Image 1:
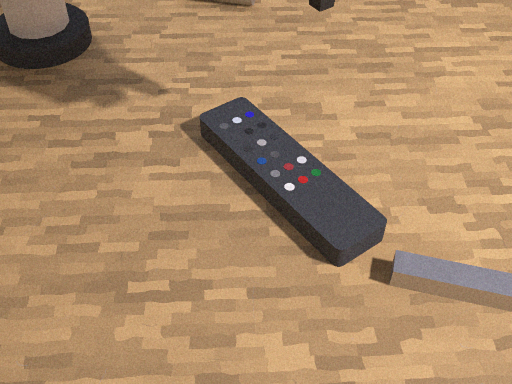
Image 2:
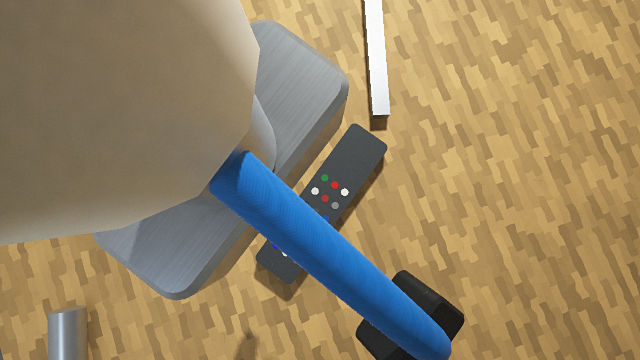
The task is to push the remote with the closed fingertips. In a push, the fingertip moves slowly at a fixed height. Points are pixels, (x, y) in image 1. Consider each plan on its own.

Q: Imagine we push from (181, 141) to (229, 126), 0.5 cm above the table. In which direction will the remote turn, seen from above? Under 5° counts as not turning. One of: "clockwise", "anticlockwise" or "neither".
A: clockwise

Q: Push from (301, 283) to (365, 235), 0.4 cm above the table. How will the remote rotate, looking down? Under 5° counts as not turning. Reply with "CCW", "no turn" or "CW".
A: CCW

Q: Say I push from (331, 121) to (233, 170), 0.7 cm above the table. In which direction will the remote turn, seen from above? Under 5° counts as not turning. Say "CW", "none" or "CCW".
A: CCW

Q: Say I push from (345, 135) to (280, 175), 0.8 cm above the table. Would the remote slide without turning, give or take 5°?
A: Yes.

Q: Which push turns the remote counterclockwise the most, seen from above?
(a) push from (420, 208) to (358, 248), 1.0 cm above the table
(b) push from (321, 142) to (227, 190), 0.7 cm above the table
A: (b)
